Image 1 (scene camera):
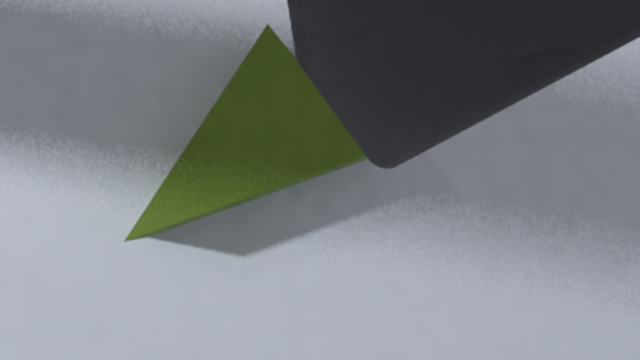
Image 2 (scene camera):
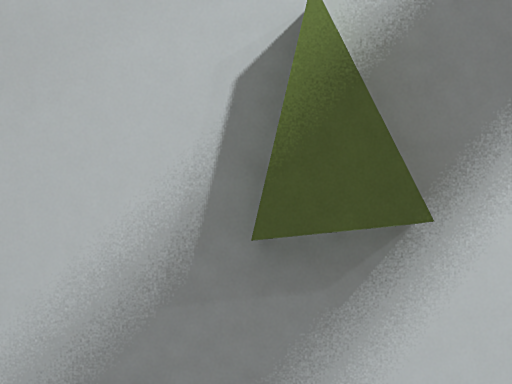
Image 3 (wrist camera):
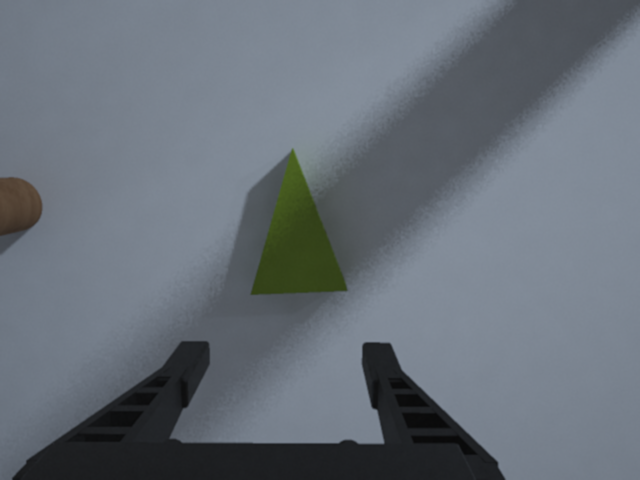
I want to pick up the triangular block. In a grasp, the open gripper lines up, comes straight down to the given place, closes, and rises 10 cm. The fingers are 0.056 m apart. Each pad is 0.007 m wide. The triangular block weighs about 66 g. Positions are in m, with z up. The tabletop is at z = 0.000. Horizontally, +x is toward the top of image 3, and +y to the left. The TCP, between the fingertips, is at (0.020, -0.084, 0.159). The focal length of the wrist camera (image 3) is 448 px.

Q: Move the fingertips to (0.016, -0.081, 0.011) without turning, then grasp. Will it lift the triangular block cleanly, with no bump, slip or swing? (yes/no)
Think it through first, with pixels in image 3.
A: Open fingertips: (256, 267) and (336, 268)
Their height above the table: 0.011 m
Way in: a finger hits the triangular block at (338, 278).
Answer: no

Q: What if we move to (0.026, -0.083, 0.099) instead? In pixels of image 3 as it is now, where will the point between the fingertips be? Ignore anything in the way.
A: (293, 290)

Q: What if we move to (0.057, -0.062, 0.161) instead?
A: (223, 255)

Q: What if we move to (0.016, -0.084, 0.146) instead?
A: (288, 348)

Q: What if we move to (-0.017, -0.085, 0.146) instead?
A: (291, 423)

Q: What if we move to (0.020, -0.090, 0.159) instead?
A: (302, 353)

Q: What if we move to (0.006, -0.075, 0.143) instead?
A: (268, 368)

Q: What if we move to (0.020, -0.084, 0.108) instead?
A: (292, 309)

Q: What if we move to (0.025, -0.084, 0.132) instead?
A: (289, 314)
